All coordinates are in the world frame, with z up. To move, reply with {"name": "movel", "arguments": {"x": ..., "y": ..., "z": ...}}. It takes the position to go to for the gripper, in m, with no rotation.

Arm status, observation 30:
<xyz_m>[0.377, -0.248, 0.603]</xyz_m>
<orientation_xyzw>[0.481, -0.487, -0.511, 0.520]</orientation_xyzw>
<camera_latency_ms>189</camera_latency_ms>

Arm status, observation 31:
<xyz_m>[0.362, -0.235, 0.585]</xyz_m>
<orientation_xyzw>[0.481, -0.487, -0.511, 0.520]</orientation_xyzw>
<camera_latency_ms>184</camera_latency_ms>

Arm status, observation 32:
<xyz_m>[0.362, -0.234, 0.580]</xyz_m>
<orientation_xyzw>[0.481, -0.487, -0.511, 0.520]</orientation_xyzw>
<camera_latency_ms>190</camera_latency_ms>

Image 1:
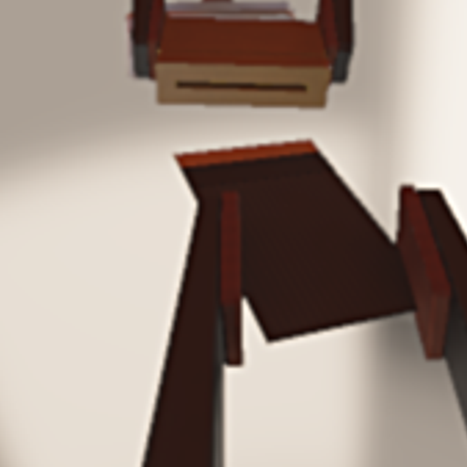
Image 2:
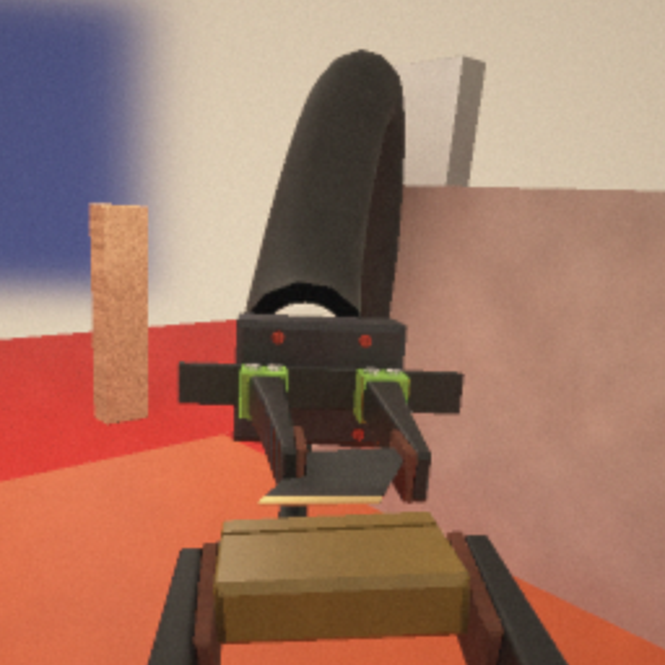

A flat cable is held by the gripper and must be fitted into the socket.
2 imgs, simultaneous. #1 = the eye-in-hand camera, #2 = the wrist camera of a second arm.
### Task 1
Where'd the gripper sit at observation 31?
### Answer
[0.362, -0.235, 0.585]
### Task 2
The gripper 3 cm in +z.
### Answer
{"name": "movel", "arguments": {"x": 0.362, "y": -0.234, "z": 0.610}}
